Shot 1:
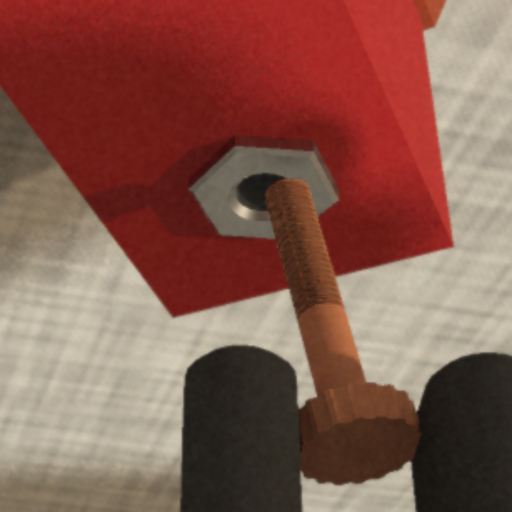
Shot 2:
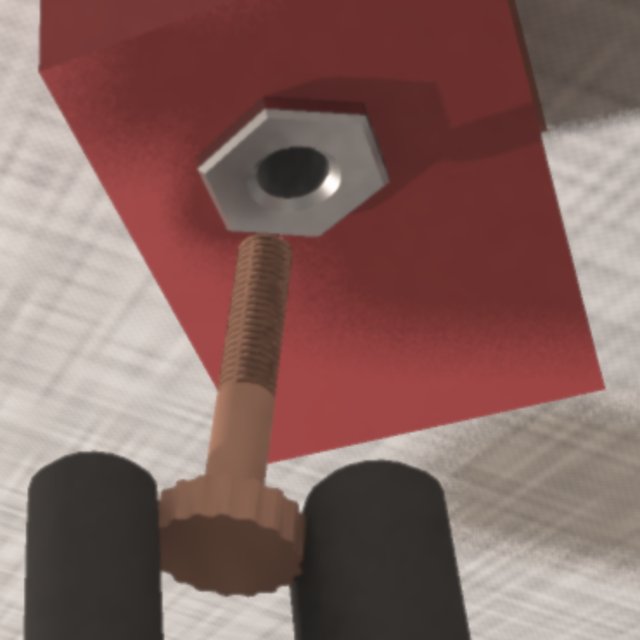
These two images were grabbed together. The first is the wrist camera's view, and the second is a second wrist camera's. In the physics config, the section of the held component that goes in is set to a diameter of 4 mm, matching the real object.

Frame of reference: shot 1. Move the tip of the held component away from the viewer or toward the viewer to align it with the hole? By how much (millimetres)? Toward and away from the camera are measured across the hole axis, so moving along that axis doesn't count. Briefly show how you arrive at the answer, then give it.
Shot 1: leading end at (286, 192), hole at (263, 197)
Shot 2: leading end at (265, 251), hole at (293, 179)
Let g be the gap along the axis, d the offset away from shot 1's camera, and s the offset to the right in shot 1
s ≈ 2.0 mm
In shot 1 it looks -0.3 mm out along the axis: 0.73 g + 0.68 d - 0.01 s = -0.3
In shot 2 it looks 4.8 mm out along the axis: 0.7 g - 0.71 d - 0.11 s = 4.8
Solving: g = 3.2 mm, d = -3.9 mm
=> 3.9 mm away
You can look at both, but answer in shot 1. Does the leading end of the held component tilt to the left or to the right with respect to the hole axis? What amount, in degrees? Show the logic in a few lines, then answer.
Leading end at (286, 192)
20 mm back along its center line: (338, 377)
If it were straight, that would be at (294, 380)
The difference has a component of 44.3 px to the right
At about 13.17 px/mm, that's 44.3 / 13.17 = 3.4 mm
Its rear end leans asin(3.4 / 20) = 10° that way, so its leading end points to the left
=> 10° left
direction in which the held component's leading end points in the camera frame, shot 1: [-0.07, -0.79, 0.62]
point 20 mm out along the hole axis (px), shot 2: (321, 395)
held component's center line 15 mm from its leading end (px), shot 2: (244, 410)
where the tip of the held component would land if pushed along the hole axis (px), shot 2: (262, 220)
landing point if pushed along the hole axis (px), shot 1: (285, 166)
